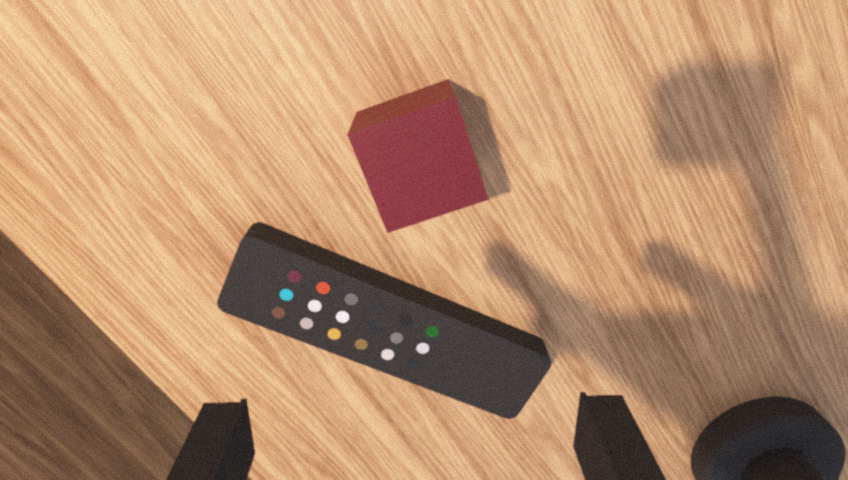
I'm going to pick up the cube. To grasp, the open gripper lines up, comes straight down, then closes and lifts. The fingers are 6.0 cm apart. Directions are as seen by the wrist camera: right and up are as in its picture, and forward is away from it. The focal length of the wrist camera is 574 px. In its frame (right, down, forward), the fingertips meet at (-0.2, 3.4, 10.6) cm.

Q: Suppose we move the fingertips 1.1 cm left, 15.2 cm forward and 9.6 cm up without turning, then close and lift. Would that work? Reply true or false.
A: false
